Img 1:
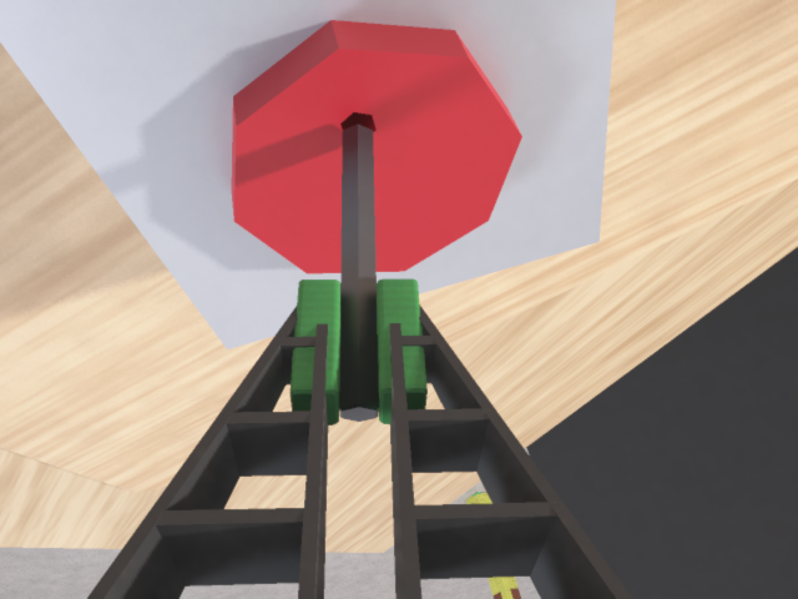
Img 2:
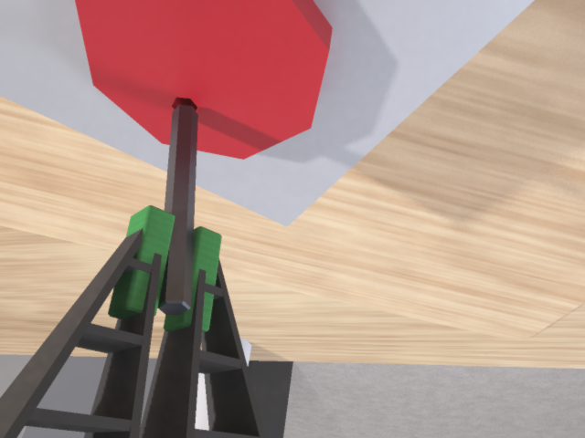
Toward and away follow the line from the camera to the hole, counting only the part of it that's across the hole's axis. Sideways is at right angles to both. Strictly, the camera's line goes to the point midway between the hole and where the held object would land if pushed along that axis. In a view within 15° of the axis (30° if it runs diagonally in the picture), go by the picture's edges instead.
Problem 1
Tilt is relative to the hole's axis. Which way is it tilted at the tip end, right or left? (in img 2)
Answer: left

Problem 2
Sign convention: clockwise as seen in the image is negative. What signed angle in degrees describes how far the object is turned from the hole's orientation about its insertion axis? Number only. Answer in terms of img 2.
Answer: -13

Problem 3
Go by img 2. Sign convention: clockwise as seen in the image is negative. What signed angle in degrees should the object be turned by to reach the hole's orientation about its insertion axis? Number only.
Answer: 13
